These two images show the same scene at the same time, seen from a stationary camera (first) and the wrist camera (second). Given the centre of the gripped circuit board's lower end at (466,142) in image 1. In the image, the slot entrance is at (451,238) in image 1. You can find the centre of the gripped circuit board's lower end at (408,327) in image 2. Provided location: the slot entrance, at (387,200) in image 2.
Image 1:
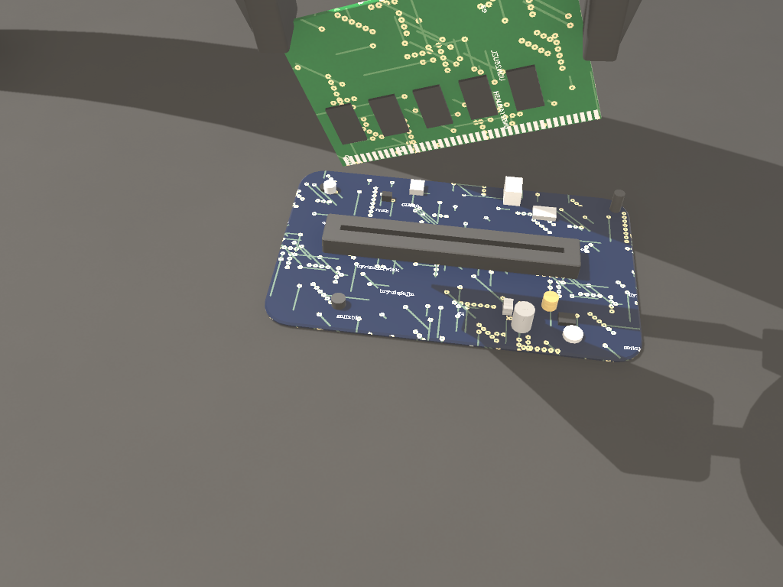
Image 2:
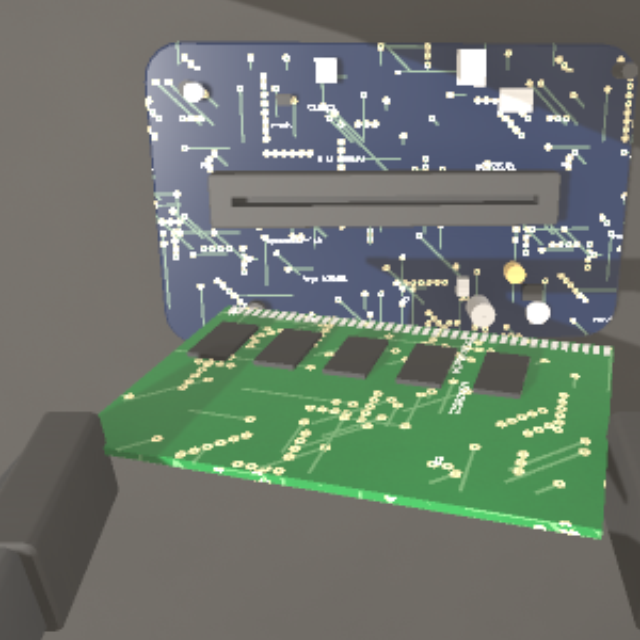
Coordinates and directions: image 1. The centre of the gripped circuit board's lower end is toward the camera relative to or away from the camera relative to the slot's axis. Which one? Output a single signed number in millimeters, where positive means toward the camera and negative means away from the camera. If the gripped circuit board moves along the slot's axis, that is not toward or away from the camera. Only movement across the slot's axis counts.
16.5

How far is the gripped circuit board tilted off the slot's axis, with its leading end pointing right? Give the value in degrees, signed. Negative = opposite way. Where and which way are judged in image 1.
20

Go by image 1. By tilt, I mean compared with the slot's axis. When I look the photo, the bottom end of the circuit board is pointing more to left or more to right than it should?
right

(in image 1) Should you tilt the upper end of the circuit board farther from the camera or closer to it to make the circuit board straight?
farther

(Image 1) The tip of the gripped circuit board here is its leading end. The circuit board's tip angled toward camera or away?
away

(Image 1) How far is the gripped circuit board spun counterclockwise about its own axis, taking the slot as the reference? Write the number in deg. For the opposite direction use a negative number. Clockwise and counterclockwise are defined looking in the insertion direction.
1
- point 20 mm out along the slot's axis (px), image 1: (456,198)
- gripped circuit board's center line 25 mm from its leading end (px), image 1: (444,80)
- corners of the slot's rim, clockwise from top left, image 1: (343,225), (562,247), (562,252), (342,230)
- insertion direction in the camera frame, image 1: [-0.03, 0.68, 0.74]
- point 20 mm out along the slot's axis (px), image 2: (392,215)
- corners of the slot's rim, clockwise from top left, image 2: (234,196), (535,194), (535,204), (235,207)
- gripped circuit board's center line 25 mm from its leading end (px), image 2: (372,385)
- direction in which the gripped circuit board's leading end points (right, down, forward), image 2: [0.27, -0.38, 0.88]
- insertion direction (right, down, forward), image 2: [-0.07, -0.30, 0.95]
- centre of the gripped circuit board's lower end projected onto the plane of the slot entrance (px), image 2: (390,259)
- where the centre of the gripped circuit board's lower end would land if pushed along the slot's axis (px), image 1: (451,270)

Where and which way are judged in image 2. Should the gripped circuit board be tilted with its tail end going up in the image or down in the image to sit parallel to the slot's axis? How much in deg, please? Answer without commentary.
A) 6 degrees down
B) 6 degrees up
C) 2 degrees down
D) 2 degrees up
B

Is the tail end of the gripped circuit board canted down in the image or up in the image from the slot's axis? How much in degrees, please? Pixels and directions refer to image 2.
6 degrees down
